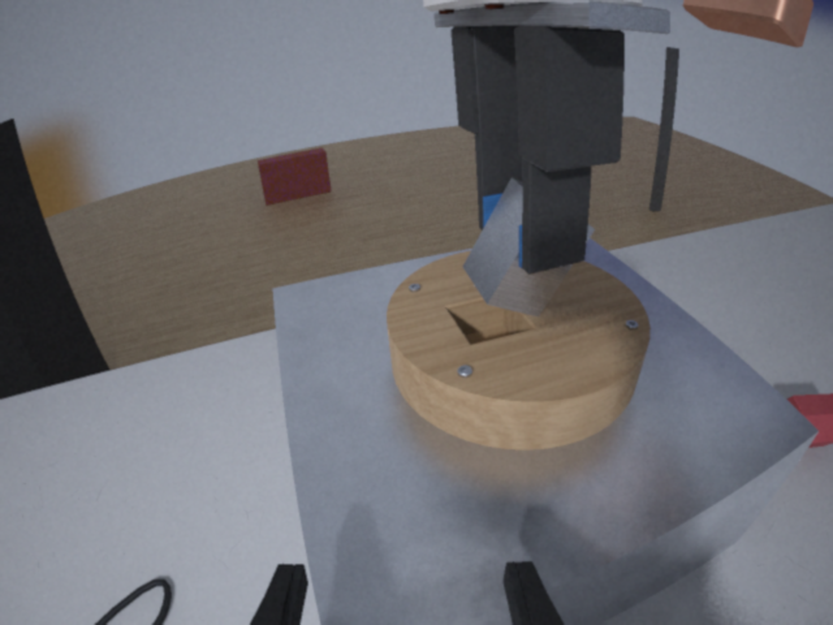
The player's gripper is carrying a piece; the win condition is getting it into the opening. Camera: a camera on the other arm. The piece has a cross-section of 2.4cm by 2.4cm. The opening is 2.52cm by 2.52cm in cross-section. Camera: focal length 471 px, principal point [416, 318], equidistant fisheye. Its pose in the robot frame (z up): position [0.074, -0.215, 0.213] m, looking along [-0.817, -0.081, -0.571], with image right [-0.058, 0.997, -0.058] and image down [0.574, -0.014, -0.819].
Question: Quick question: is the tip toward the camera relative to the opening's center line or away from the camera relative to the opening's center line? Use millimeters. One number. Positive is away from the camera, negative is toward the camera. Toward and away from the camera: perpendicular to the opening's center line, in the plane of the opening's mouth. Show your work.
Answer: Tip at [500, 291], opening at [489, 316]
Gap along the axis ≈ 10.3 mm
Pushed straight in, it lands at [499, 314]
Its miss has a component of 2.6 px away from the camera
Scale that way ≈ 1.49 px/mm
Offset = 2.6 / 1.49 = 1.7 mm
So: 1.7

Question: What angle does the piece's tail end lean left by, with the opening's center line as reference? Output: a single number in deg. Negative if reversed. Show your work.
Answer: Tip at [500, 291]
10 mm back along its center line: [513, 269]
If it were straight, that would be at [501, 267]
The difference has a component of 12.5 px right
At about 2.76 px/mm, that's 12.5 / 2.76 = 4.5 mm
Its tail end leans asin(4.5 / 10) = 27° that way, so its tip points left
So: -27

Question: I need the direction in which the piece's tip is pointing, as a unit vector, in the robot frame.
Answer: [0.07, -0.46, -0.88]

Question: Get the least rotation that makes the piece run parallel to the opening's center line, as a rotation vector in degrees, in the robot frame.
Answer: [28, 4, 0]

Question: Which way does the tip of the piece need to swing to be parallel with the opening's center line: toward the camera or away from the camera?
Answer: Away

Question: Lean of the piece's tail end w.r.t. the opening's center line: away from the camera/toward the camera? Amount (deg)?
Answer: Away, 7 degrees

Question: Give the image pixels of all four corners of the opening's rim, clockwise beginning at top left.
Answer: [446, 306], [504, 293], [534, 327], [471, 343]

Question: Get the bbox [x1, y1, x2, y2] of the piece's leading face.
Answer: [462, 266, 538, 317]

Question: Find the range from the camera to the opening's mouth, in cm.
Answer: 17.9 cm

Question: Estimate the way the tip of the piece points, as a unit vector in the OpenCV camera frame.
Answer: [-0.41, 0.77, 0.49]
